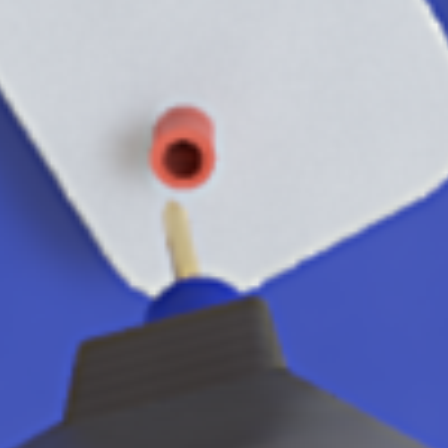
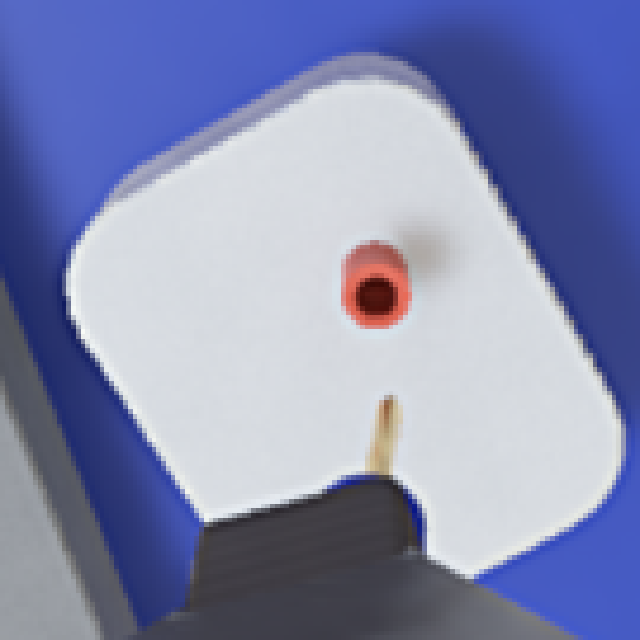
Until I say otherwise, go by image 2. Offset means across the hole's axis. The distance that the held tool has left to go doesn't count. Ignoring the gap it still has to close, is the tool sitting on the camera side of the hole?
No
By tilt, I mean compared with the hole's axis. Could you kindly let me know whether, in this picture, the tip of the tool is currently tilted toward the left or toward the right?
The tip is tilted toward the right.
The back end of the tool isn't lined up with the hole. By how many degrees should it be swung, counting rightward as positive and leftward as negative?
+6°
